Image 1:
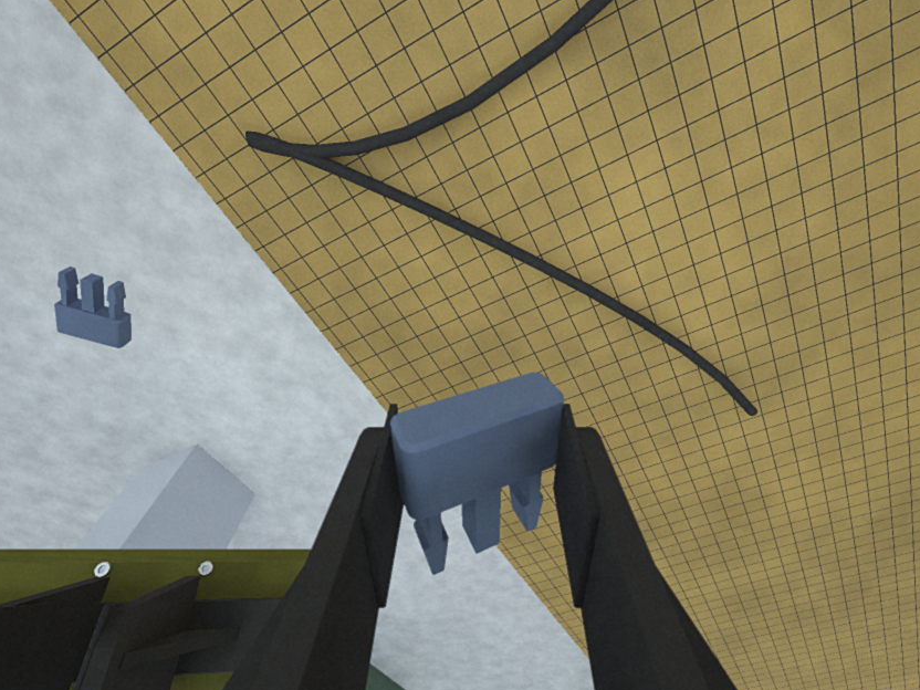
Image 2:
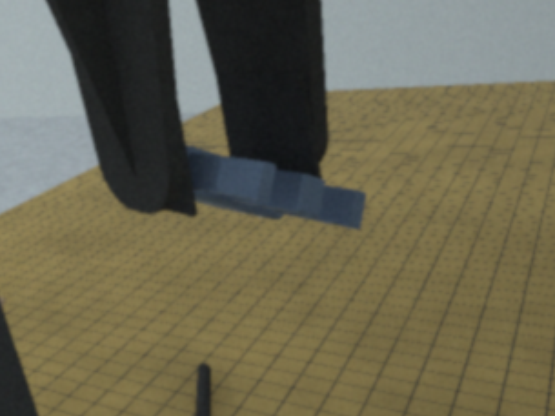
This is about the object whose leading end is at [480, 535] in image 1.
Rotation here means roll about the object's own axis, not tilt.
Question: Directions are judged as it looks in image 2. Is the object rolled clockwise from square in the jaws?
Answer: yes

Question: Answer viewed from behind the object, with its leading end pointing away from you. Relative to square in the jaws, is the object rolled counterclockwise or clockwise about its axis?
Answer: counterclockwise

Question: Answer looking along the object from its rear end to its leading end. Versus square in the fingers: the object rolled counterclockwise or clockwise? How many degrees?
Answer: counterclockwise, 26 degrees

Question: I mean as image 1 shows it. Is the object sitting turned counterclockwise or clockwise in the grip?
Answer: counterclockwise
